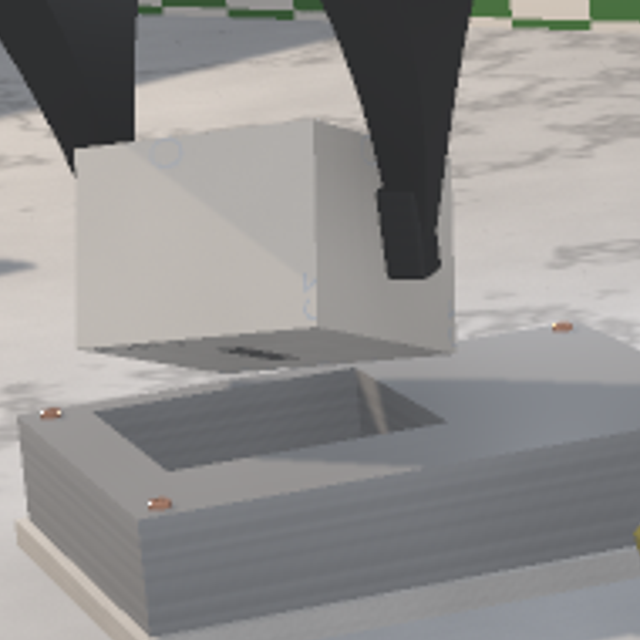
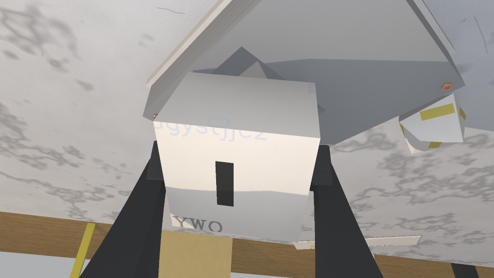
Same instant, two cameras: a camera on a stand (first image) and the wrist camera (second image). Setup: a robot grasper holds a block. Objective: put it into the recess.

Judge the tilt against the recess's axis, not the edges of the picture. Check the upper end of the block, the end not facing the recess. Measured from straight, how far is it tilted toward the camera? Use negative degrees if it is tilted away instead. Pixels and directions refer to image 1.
-20°
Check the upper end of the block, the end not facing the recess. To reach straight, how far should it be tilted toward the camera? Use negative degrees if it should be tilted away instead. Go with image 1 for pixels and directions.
20°
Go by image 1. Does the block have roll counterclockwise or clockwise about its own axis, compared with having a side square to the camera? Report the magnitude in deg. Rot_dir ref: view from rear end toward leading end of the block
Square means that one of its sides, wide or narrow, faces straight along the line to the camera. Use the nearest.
clockwise, 31°
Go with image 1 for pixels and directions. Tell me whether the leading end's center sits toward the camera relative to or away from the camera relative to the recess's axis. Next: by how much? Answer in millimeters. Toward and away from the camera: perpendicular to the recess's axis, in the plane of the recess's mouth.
0 mm
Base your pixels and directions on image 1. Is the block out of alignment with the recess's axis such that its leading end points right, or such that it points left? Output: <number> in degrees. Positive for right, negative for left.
-5
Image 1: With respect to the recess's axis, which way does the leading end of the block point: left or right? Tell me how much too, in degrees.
left, 5°
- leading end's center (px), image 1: x=268, y=351
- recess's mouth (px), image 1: x=265, y=417
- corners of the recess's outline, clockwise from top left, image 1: x=92, y=411, x=355, y=367, x=449, y=422, x=167, y=471
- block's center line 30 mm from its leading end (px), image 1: x=266, y=193
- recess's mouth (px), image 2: x=246, y=110
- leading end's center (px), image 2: x=248, y=129
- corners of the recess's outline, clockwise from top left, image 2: x=168, y=111, x=241, y=46, x=326, y=110, x=249, y=152
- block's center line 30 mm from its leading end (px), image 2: x=237, y=174
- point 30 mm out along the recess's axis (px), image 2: x=243, y=165
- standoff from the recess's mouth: 12 mm
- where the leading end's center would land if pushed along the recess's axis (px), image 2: x=249, y=109
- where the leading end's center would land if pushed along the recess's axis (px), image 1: x=275, y=415
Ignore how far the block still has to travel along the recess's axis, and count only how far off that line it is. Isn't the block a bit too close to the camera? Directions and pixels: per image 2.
Yes
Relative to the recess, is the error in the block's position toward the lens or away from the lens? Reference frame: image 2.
Toward the lens
